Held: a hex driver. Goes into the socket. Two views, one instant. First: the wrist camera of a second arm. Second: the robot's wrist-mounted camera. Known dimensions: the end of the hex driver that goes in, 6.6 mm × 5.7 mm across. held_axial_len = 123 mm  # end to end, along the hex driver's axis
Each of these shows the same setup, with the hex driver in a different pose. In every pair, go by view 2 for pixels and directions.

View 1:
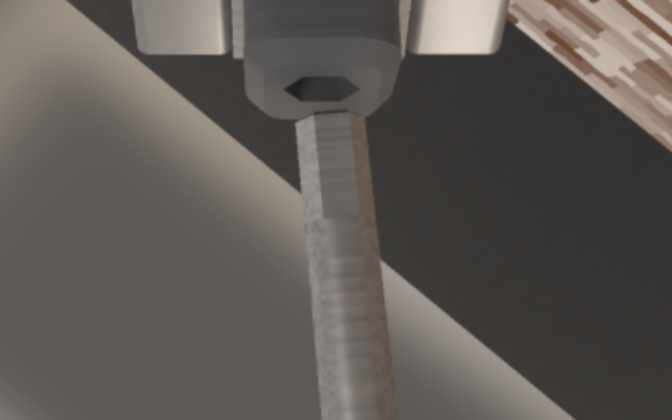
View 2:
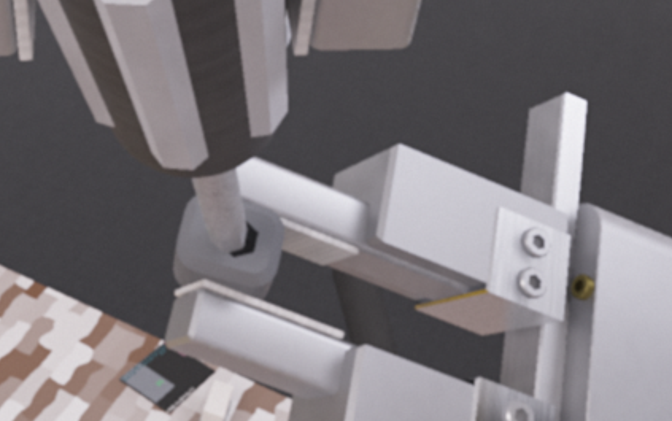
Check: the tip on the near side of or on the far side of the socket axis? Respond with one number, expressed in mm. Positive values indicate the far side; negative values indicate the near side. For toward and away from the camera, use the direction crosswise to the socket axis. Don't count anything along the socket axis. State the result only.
-0.9

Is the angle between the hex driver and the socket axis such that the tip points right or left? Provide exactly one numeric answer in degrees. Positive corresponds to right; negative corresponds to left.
7
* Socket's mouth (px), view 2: (238, 237)
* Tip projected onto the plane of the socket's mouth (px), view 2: (227, 239)
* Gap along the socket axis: 2.1 mm

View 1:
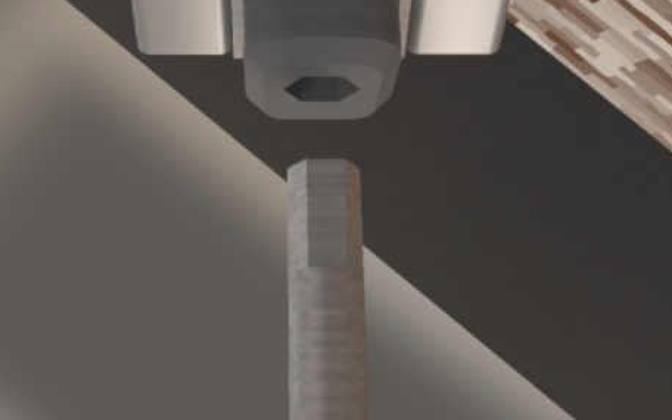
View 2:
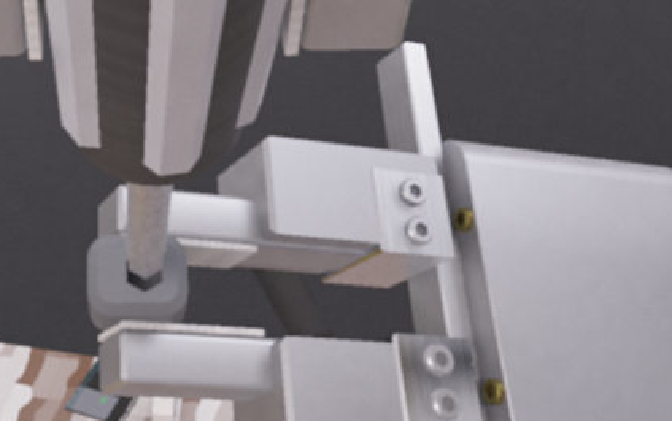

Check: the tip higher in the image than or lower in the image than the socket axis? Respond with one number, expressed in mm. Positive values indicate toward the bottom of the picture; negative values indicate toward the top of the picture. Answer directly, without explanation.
0.0

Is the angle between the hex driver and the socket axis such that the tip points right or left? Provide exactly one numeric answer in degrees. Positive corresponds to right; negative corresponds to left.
0
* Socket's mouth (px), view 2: (144, 271)
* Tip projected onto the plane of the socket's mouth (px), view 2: (144, 271)
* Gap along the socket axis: 7.4 mm
